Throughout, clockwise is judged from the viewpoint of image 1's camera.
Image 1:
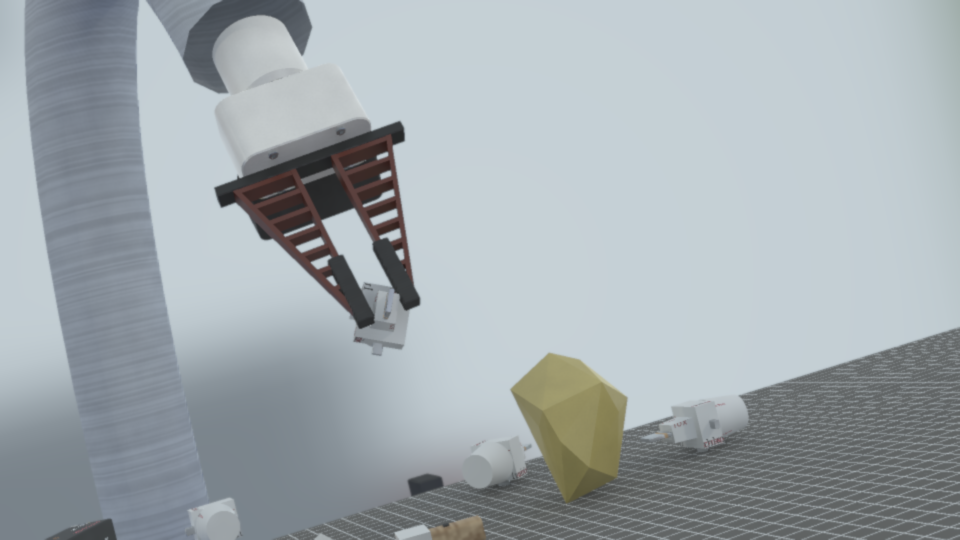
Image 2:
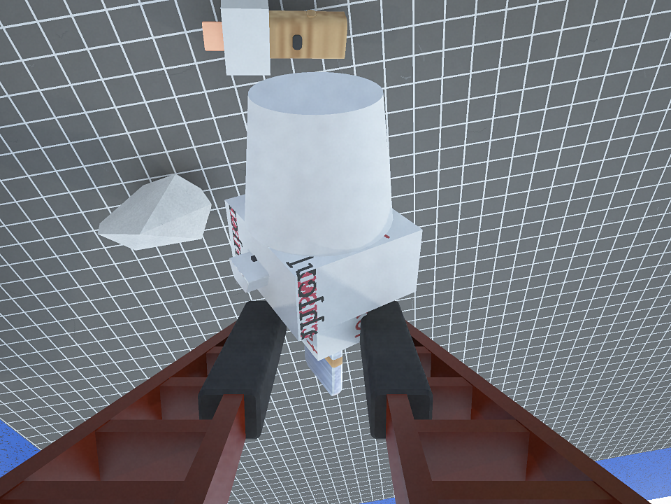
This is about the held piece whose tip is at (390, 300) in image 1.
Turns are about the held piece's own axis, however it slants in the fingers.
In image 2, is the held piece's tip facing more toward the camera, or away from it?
away
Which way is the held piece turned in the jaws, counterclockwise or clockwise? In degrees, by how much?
32° clockwise
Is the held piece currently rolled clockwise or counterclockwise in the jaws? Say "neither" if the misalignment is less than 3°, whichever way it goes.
clockwise
